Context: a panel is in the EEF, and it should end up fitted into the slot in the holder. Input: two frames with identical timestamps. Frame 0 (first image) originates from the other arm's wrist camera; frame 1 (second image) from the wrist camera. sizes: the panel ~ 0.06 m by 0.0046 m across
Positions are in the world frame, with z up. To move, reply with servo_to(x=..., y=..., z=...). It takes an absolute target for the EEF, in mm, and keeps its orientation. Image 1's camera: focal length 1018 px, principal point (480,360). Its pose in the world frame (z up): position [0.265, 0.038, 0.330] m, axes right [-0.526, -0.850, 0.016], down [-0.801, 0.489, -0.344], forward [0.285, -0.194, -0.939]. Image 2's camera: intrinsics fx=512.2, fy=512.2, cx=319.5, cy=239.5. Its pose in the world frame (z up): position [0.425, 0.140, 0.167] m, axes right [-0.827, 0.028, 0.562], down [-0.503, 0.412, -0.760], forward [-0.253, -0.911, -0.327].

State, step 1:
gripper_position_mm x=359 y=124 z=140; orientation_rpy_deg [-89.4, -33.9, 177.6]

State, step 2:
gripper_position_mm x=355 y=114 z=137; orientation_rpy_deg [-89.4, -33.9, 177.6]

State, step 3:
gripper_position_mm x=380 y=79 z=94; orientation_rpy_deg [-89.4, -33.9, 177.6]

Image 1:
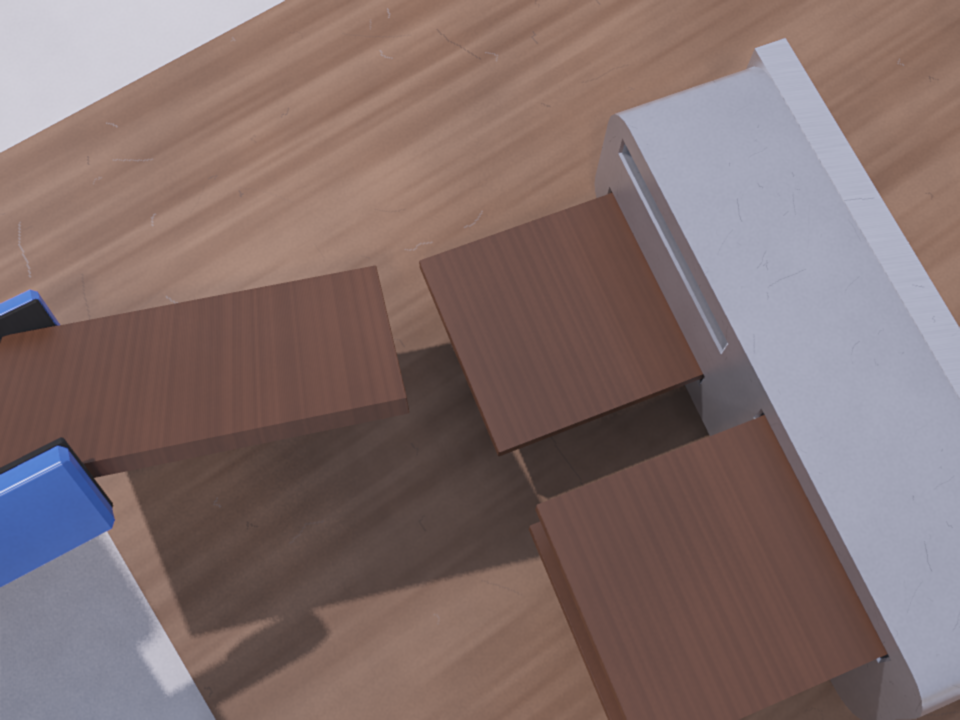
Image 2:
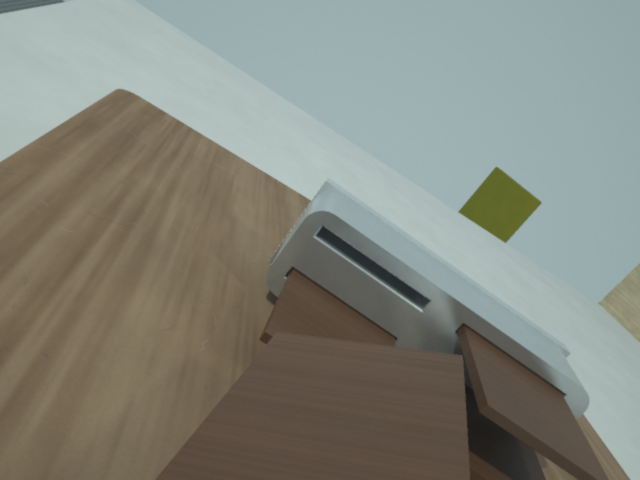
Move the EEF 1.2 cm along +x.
servo_to(x=392, y=79, z=94)

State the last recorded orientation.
[-89.4, -33.9, 177.6]

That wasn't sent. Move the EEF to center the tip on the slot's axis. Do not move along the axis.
servo_to(x=378, y=79, z=92)
